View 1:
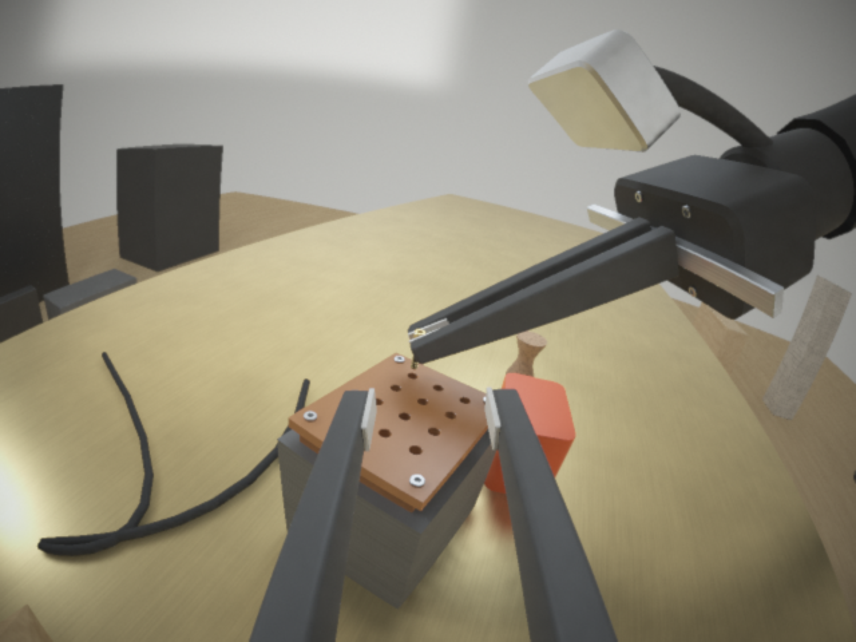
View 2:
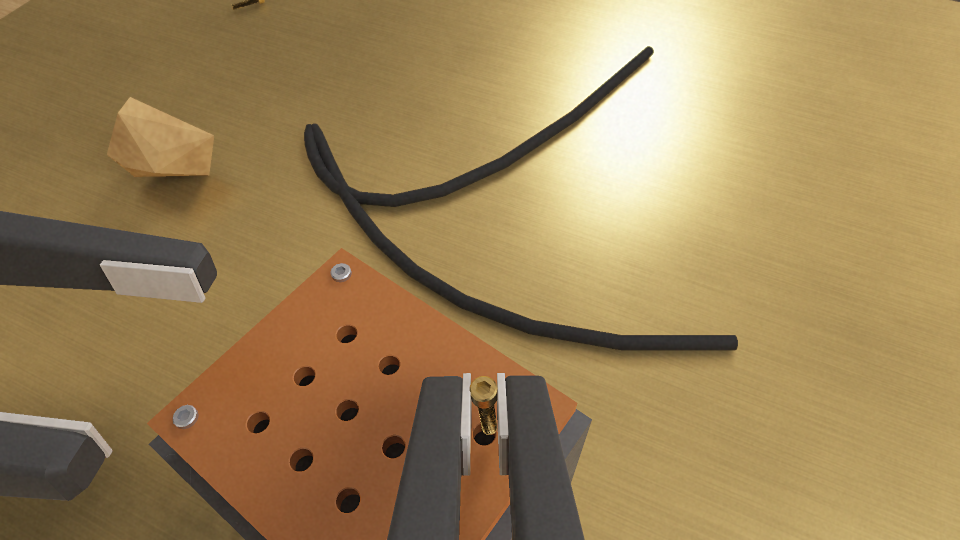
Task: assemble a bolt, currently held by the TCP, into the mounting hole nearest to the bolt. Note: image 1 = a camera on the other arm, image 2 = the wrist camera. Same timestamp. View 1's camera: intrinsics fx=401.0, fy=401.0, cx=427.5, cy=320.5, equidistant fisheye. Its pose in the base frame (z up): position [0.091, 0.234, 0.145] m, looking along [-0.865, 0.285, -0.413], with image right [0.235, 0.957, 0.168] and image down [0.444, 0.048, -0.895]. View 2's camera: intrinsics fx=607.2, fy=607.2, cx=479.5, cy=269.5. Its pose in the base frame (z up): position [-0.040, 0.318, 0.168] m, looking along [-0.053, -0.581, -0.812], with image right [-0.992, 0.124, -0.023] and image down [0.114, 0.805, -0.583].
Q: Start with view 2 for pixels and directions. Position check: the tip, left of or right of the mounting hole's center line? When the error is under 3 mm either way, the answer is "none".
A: none

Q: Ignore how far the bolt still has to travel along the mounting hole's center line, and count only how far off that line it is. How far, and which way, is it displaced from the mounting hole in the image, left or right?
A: 1 mm right

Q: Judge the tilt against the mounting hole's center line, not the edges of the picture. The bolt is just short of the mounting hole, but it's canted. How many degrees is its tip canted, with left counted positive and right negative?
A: -2.9°

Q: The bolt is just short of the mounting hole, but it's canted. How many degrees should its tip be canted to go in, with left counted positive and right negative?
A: +2.9°

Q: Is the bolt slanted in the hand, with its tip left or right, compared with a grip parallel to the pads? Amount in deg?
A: 3.6° right

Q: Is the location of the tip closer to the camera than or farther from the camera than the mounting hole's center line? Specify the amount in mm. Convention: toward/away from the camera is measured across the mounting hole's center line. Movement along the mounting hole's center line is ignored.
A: 0 mm
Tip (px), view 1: x=413, y=367
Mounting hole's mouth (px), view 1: x=412, y=375
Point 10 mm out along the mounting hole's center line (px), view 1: x=416, y=355
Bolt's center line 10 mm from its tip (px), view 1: x=417, y=347
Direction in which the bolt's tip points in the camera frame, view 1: [-0.16, 0.87, 0.46]
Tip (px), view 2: x=489, y=427
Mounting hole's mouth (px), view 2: x=484, y=434
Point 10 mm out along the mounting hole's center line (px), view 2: x=483, y=413
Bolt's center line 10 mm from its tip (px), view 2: x=486, y=406
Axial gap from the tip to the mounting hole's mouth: 3 mm
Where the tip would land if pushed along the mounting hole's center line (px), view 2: x=489, y=434
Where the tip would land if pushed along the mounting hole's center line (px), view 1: x=412, y=374
